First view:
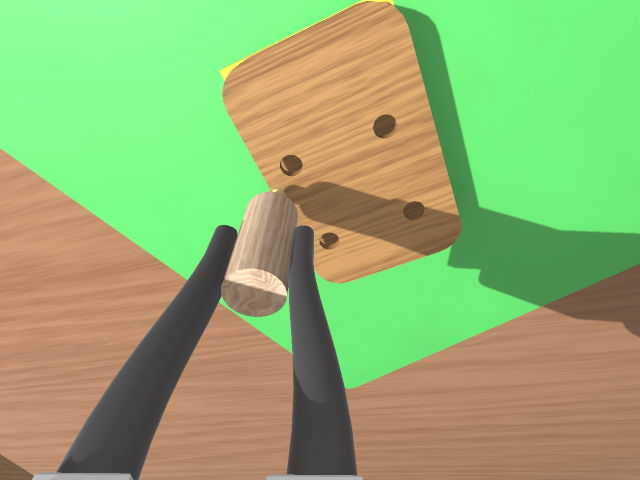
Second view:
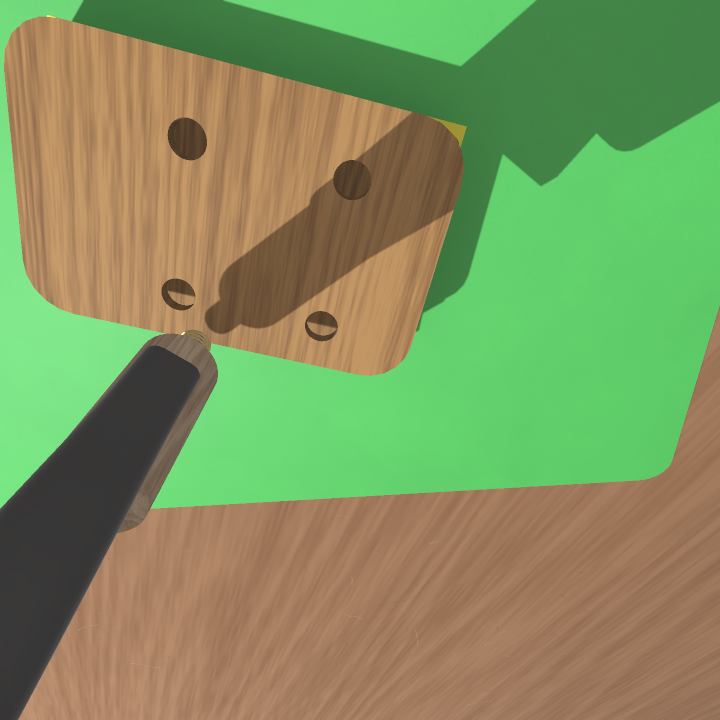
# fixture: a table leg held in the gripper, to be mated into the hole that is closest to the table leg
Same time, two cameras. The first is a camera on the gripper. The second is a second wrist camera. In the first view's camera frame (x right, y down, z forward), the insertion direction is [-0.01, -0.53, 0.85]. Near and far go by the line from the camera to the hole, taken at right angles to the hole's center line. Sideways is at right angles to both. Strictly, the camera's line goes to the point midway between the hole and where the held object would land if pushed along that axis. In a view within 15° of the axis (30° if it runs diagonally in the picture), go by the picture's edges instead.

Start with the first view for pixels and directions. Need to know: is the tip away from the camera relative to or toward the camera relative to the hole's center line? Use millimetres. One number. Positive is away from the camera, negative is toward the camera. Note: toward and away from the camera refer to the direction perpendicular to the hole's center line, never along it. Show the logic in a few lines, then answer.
The first view: tip at (276, 197), hole at (291, 165)
The second view: tip at (195, 343), hole at (178, 294)
Let g be the gap along the axis, d the offset away from the first view's camera, and s the offset to the right in the first view
s ≈ -4.0 mm
In the first view it looks 15.3 mm out along the axis: 0.38 g + 0.92 d + 0.03 s = 15.3
In the second view it looks 7.3 mm out along the axis: 0.49 g - 0.87 s = 7.3
Solving: g = 7.8 mm, d = 13.5 mm
=> 13.5
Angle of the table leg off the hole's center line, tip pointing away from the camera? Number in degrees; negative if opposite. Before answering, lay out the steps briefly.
If it were straight, the table leg would be seen about 28° from end-on
It's seen about 30° from end-on
Its back end leans 30 - 28 = 2° away from the camera, so its tip points toward the camera
=> -2
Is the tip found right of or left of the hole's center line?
left
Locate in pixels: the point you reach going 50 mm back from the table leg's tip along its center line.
(260, 267)
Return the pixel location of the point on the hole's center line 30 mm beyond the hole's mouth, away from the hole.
(286, 195)
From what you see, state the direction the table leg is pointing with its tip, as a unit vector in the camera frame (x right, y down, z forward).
[0.01, -0.56, 0.83]
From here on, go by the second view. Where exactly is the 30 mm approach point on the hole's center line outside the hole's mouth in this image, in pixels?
(135, 335)
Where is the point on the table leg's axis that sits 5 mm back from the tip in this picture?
(190, 351)
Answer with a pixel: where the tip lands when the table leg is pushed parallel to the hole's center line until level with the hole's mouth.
(203, 333)
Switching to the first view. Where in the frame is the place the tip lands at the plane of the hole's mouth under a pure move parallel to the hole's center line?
(277, 190)
